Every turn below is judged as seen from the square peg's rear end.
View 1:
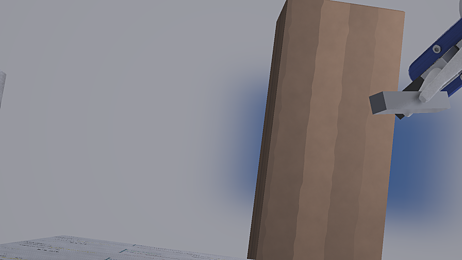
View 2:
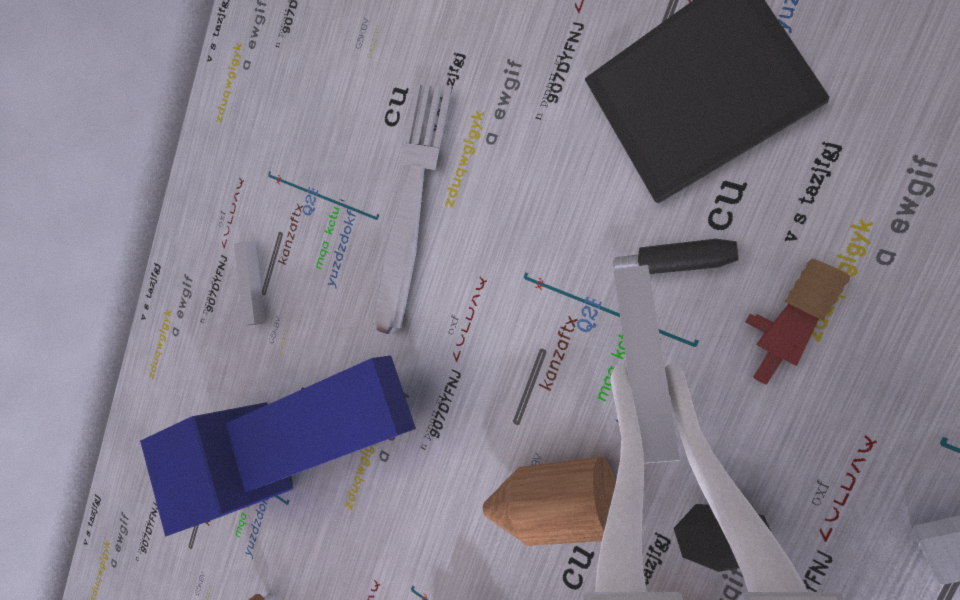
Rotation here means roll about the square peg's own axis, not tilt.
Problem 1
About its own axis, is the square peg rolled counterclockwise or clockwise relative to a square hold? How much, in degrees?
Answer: 16.6 degrees counterclockwise
